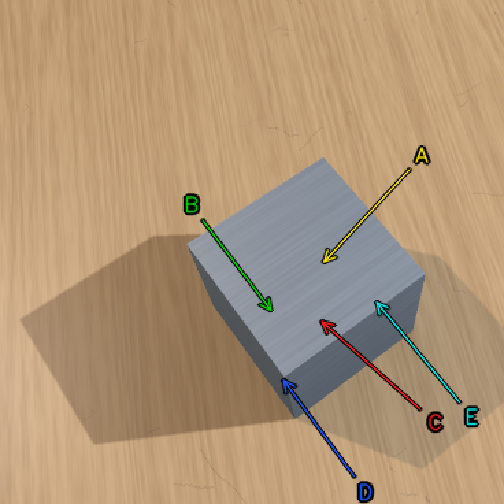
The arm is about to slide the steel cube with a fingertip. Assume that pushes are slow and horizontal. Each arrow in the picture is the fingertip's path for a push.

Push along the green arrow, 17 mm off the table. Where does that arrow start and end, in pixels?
From (202, 220) to (270, 310)

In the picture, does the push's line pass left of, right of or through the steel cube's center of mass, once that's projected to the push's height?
Left of it

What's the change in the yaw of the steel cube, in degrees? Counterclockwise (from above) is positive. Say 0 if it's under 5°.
22
